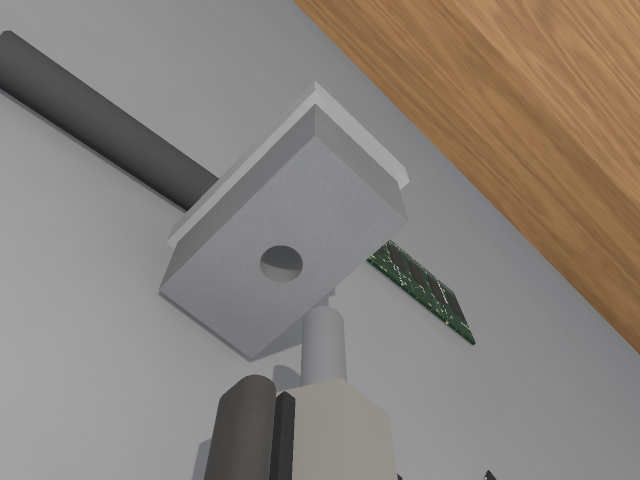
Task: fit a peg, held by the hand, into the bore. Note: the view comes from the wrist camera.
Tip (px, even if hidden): [323, 321]
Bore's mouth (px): [281, 264]
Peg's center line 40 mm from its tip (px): [324, 476]
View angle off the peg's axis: 35°
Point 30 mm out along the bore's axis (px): [273, 350]
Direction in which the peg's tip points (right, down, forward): [0.00, -0.47, 0.88]

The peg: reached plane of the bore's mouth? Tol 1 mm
No
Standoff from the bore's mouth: 11.7 mm
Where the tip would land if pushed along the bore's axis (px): [322, 290]
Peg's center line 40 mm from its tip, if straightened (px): [325, 475]

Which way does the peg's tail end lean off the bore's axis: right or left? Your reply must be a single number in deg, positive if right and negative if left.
0

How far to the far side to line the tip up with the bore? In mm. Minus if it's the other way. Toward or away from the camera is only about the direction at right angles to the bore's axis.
-6.2

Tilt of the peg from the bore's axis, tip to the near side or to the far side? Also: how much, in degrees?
0°
